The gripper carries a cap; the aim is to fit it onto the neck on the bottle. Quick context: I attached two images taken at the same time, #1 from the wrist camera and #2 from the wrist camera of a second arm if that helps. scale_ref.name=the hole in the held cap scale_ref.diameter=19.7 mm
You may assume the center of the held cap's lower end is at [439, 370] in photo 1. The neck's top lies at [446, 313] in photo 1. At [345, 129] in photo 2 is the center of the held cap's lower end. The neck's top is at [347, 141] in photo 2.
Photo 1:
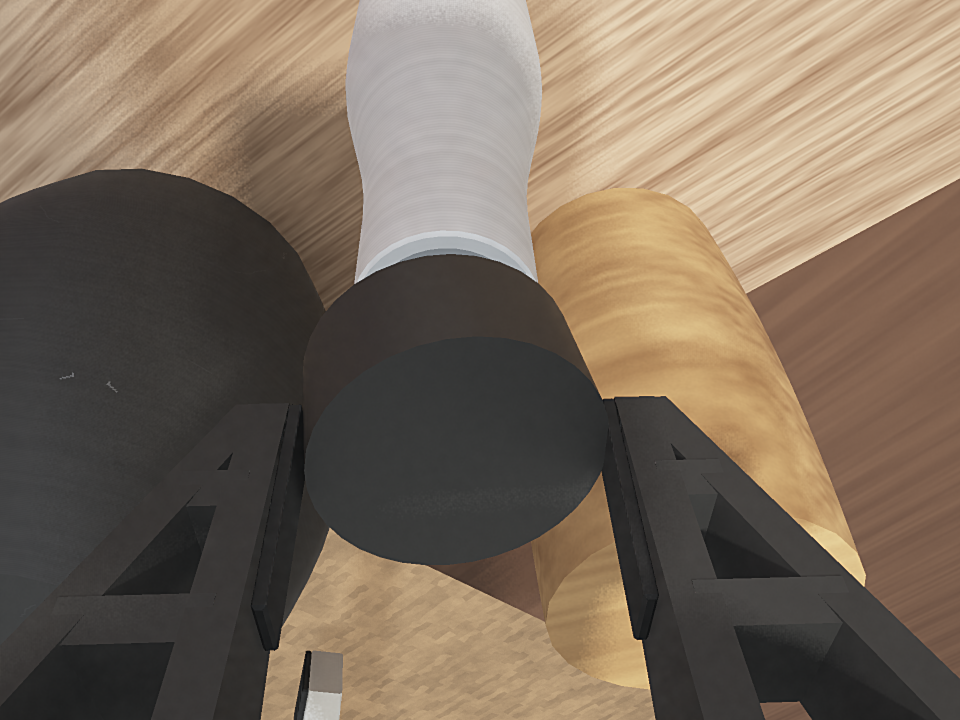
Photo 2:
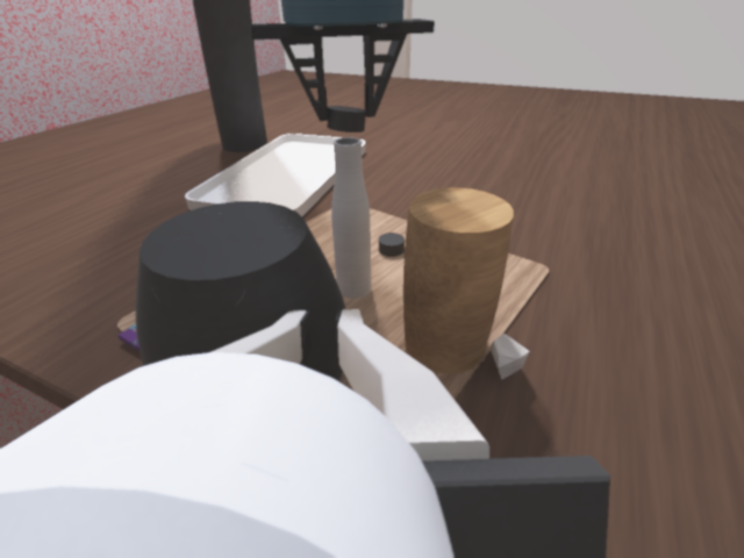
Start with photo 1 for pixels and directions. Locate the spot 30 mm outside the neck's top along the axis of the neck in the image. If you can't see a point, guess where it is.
[450, 582]
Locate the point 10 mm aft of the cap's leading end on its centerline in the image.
[457, 446]
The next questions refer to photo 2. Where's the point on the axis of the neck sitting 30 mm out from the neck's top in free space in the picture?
[344, 90]
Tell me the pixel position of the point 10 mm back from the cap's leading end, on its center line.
[346, 112]
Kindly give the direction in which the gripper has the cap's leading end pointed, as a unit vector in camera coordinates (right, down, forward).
[-0.10, 0.87, 0.48]
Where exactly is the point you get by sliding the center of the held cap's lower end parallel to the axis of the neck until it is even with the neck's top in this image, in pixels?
[346, 141]
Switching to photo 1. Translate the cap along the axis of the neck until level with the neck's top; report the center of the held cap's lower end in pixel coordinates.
[439, 315]
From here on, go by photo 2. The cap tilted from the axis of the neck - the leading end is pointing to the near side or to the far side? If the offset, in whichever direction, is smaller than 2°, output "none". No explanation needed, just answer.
near side
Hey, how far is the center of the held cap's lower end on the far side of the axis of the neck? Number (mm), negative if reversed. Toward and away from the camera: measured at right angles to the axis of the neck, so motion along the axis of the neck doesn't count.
-0.4
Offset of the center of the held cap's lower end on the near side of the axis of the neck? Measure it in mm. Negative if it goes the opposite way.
0.4
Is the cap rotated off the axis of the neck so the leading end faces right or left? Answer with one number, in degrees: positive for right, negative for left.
-7
